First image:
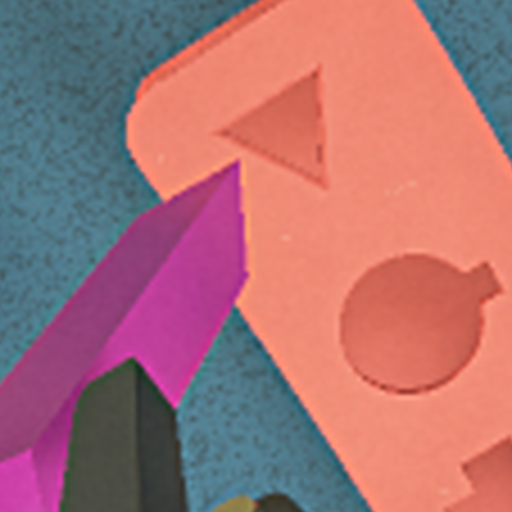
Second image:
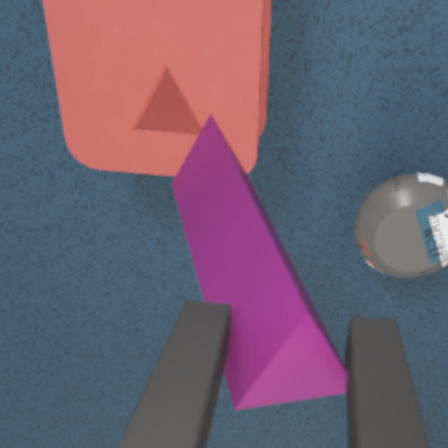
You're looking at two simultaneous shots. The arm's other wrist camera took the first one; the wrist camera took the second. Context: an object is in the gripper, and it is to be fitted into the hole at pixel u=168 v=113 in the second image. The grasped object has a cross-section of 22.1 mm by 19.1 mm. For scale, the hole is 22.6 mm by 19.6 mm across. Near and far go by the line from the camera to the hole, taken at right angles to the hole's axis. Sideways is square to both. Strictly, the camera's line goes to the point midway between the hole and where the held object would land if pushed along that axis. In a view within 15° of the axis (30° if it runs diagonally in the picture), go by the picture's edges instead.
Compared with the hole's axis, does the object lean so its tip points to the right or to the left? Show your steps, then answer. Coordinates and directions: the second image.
Tip at (211, 159)
50 mm back along its center line: (253, 260)
If it were straight, that would be at (171, 256)
The difference has a component of 72.9 px to the right
At about 4.88 px/mm, that's 72.9 / 4.88 = 14.9 mm
Its rear end leans asin(14.9 / 50) = 17° that way, so its tip points to the left
So: left

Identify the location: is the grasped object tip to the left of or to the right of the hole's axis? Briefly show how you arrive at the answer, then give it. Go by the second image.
Tip at (211, 159), hole at (168, 113)
Gap along the axis ≈ 32.4 mm
Pushed straight in, it lands at (227, 119)
Its miss has a component of 55.5 px to the right
Scale that way ≈ 3.31 px/mm
Offset = 55.5 / 3.31 = 16.8 mm
So: right

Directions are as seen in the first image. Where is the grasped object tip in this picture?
(207, 218)

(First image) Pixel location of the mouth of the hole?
(287, 128)

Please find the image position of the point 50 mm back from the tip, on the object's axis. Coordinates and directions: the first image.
(104, 367)

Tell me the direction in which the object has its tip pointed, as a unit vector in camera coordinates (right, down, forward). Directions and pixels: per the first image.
[0.38, -0.57, 0.73]

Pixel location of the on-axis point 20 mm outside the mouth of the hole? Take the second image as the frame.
(152, 136)

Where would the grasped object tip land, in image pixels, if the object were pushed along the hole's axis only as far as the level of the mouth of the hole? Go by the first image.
(206, 178)

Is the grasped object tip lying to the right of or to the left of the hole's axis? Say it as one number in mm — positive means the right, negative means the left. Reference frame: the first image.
-15.4

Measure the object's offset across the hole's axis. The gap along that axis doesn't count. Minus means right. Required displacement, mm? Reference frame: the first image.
-15.4 mm
